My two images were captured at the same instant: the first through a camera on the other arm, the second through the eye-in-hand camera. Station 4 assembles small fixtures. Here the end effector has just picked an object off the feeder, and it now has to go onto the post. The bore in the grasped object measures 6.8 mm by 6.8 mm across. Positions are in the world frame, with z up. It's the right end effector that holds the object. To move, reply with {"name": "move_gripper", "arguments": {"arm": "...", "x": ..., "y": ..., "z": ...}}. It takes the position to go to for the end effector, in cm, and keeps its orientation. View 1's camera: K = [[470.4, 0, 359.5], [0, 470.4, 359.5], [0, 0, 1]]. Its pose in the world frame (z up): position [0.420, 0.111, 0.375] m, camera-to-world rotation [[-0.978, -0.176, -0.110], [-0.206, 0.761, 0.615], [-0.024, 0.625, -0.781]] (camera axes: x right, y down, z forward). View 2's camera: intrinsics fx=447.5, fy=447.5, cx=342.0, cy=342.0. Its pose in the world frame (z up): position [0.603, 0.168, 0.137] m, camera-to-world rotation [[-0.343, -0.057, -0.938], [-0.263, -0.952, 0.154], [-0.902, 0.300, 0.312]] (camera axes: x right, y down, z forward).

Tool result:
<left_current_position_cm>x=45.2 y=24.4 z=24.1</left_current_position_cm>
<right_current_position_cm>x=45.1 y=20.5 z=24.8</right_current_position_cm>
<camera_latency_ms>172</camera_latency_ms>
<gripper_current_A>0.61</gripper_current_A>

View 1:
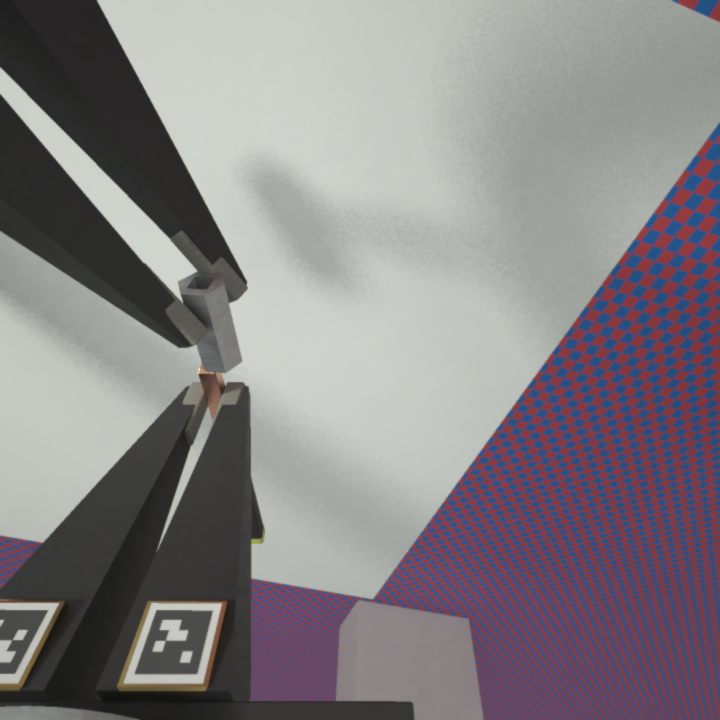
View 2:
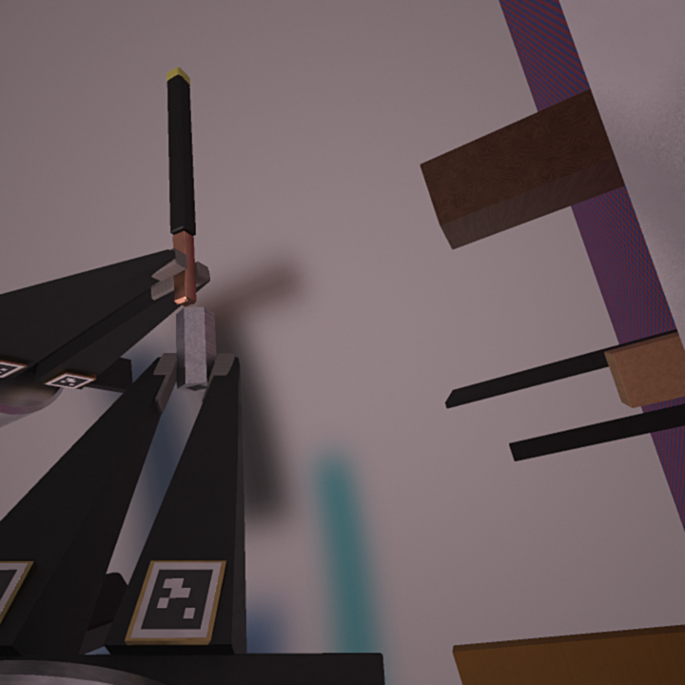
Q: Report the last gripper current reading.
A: 0.61 A

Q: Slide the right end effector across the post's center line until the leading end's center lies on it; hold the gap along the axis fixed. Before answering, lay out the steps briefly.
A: Now at x=45.1 y=20.5 z=24.8
Move by x=0.5 y=0.1 z=0.0
x: 45.1 + 0.5 = 45.6
y: 20.5 + 0.1 = 20.6
z: 24.8 + 0.0 = 24.8
Answer: {"name": "move_gripper", "arguments": {"arm": "right", "x": 45.6, "y": 20.6, "z": 24.8}}

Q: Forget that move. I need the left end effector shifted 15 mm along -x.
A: {"name": "move_gripper", "arguments": {"arm": "left", "x": 43.7, "y": 24.4, "z": 24.1}}
